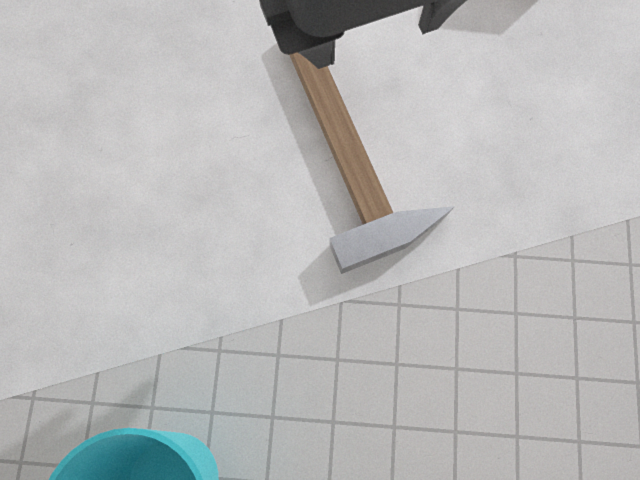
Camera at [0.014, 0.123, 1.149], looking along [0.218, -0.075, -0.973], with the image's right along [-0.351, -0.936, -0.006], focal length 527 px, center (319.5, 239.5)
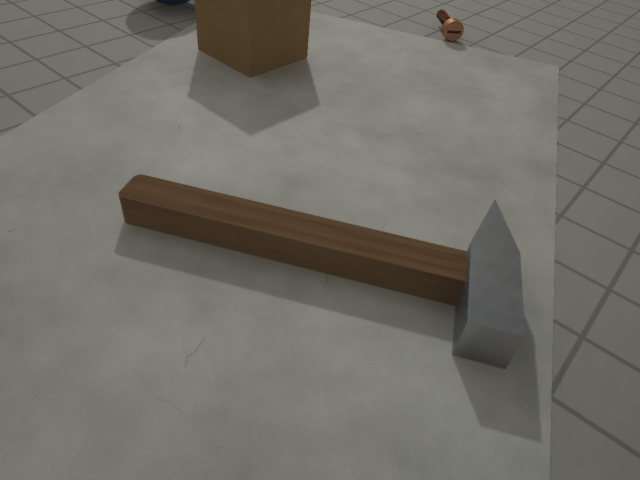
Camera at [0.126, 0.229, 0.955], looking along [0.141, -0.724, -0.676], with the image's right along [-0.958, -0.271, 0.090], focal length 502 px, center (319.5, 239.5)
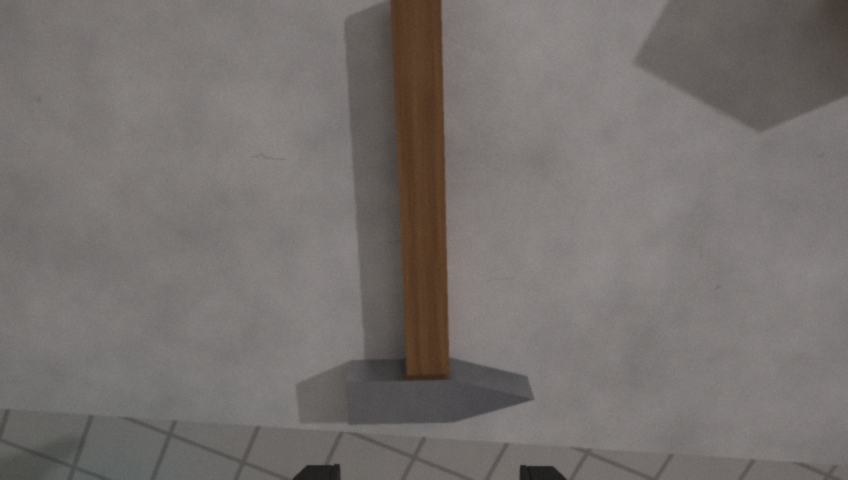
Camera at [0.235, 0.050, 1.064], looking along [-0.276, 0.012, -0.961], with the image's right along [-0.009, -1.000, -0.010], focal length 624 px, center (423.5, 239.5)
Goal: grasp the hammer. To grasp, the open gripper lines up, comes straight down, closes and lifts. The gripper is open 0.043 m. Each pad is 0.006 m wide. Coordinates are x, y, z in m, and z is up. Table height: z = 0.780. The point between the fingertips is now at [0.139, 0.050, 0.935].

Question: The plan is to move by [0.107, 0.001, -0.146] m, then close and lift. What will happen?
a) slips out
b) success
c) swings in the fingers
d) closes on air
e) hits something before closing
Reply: c

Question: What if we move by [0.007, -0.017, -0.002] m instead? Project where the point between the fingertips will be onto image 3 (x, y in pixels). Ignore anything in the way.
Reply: [502, 443]
